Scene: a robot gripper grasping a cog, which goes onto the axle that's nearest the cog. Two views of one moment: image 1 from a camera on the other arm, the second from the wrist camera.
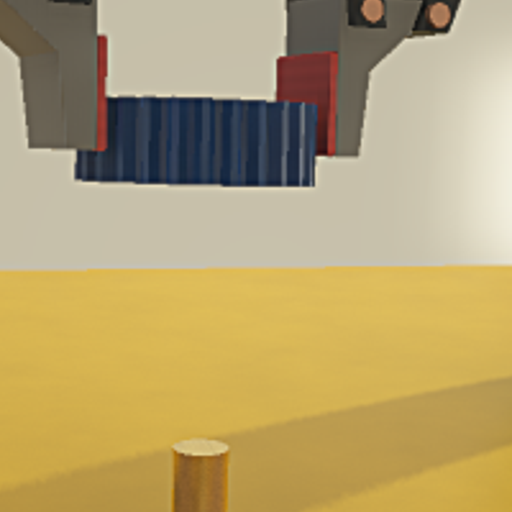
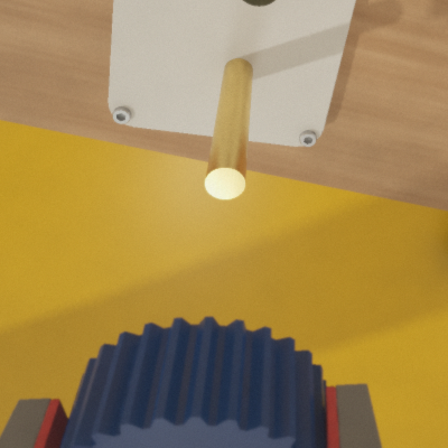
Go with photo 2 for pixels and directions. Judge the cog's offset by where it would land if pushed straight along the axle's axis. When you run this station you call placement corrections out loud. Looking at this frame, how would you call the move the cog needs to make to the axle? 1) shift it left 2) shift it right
1

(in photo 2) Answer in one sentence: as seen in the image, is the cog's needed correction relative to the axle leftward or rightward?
Its needed correction is leftward.

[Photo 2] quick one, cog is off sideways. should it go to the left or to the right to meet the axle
to the left

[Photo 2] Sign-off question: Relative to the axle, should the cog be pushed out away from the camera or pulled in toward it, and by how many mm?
In toward the camera, 5 mm

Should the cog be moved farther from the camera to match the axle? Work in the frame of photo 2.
No

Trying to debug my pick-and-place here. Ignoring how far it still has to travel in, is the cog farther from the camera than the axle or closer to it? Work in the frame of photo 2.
Farther

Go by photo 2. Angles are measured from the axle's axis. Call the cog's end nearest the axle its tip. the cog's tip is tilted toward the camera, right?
yes
